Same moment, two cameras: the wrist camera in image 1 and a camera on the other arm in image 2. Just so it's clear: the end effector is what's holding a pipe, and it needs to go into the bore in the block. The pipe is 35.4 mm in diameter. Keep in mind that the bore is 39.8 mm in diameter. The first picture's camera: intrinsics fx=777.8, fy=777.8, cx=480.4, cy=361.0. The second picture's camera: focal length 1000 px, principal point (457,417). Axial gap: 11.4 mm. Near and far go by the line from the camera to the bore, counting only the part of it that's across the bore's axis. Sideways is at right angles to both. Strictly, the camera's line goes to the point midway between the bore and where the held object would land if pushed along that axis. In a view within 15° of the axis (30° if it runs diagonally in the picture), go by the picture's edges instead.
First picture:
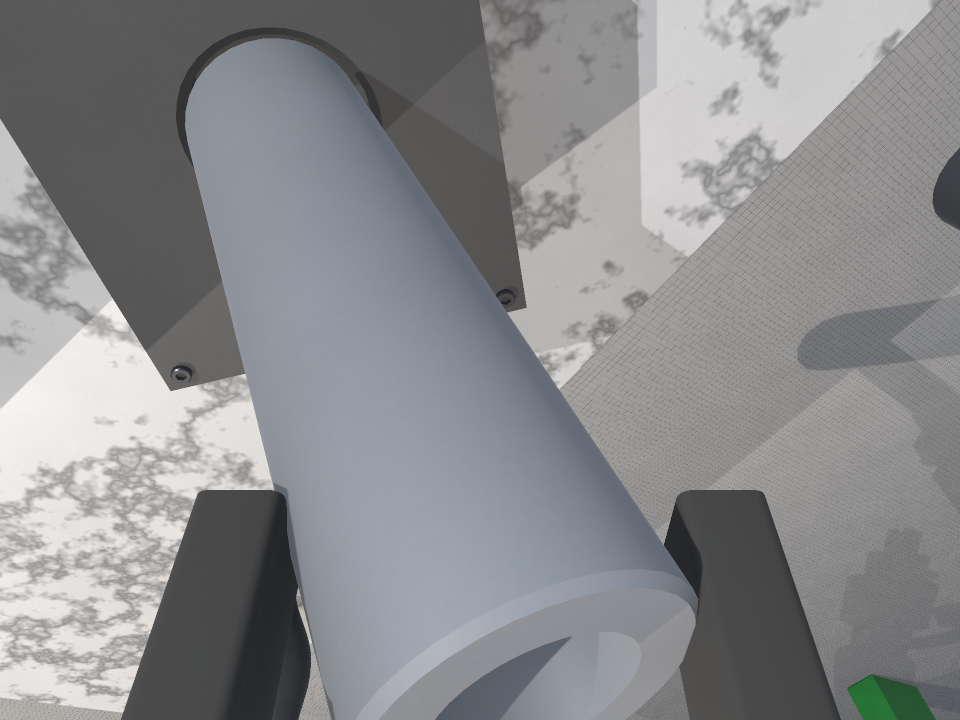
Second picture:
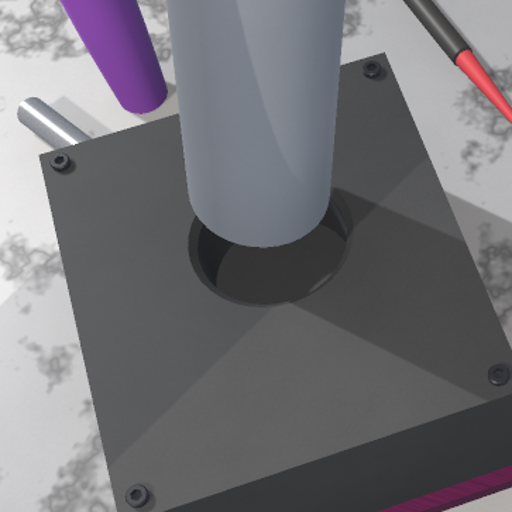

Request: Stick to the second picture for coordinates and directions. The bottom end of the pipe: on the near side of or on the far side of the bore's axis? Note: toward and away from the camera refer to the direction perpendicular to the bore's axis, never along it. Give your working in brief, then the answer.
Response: The second picture: tip at (259,190), bore at (270,235)
The first picture: tip at (277,127), bore at (282,130)
Let g be the gap along the axis, d the offset away from the second picture's camera, and s the offset to the right in the second picture
s ≈ 1.3 mm
In the second picture it looks 11.5 mm out along the axis: 0.6 g + 0.8 d = 11.5
In the first picture it looks -0.4 mm out along the axis: 0.43 g - 0.83 d - 0.35 s = -0.4
Solving: g = 11.4 mm, d = 5.8 mm
Answer: far side

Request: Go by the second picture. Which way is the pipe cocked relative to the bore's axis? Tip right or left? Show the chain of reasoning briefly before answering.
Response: Tip at (259,190)
50 mm back along its center line: (257,38)
If it were straight, that would be at (207,43)
The difference has a component of 48.9 px right
At about 4.78 px/mm, that's 48.9 / 4.78 = 10.2 mm
Its rear end leans asin(10.2 / 50) = 12° that way, so its tip points left
Answer: left
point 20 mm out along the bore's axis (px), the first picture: (280,174)
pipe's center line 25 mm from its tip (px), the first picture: (303,184)
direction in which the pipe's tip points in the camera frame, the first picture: [-0.37, -0.62, 0.69]
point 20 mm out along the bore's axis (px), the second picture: (253,188)
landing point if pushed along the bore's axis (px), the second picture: (269,216)
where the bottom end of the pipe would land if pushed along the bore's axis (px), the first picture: (278,103)
